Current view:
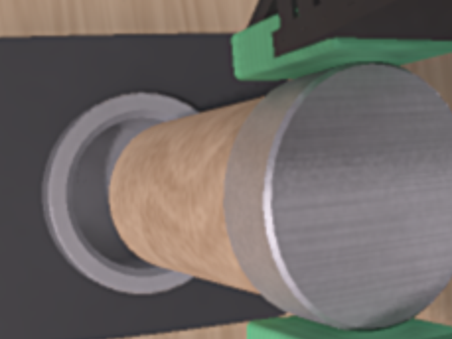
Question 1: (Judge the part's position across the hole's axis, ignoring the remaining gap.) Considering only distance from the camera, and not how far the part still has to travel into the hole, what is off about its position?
It is too close to the camera

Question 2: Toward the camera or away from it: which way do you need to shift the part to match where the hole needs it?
Away

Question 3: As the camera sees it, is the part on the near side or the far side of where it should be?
the near side
